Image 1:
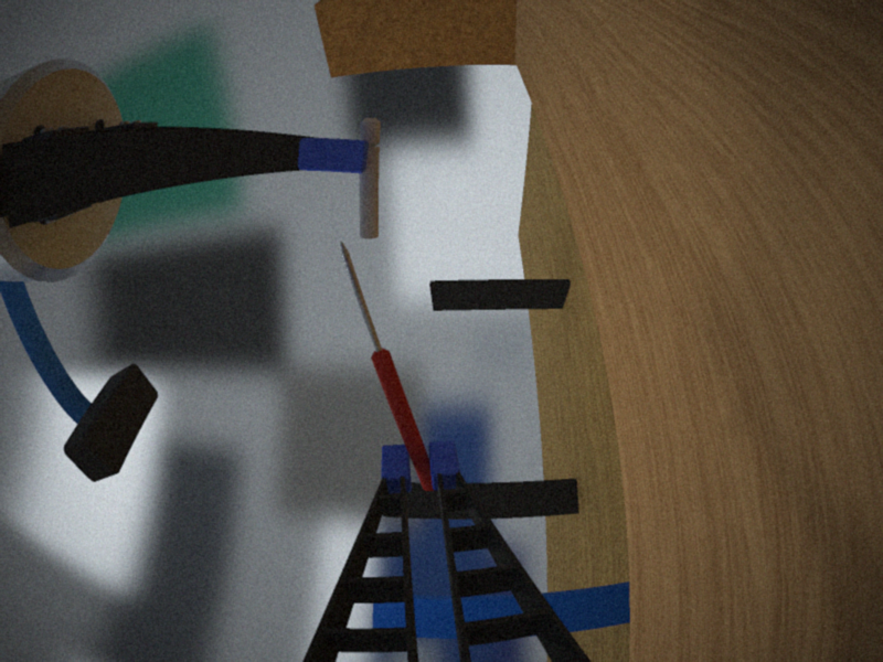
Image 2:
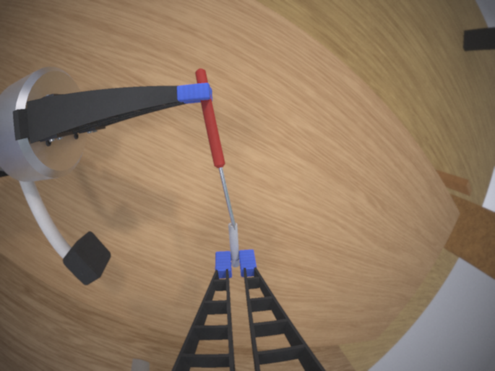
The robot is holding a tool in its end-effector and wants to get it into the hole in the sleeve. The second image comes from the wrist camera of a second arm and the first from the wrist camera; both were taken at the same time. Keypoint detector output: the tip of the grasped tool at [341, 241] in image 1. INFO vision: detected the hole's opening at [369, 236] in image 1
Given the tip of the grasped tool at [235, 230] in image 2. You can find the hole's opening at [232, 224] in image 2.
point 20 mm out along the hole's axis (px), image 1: [370, 296]
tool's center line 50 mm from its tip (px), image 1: [390, 382]
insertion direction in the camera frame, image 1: [0.05, -0.88, -0.47]
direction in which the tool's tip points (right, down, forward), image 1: [-0.27, -0.91, -0.32]
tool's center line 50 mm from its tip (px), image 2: [215, 146]
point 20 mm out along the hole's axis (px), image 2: [230, 195]
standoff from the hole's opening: 1.7 mm
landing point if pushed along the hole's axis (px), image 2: [235, 232]
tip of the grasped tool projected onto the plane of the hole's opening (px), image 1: [341, 235]
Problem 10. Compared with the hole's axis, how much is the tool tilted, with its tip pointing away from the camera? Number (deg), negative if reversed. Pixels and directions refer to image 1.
12.1
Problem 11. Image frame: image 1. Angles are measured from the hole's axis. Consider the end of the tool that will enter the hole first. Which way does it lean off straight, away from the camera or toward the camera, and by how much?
Away from the camera, 12.1°
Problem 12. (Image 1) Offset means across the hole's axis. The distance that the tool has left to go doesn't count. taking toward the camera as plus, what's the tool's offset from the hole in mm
-2.1 mm
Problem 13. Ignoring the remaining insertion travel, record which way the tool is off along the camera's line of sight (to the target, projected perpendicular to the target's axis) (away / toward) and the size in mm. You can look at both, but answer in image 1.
Away, 2.1 mm
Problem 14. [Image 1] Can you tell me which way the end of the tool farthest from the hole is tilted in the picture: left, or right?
Right
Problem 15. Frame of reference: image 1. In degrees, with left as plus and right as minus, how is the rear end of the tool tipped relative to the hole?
-16.5°
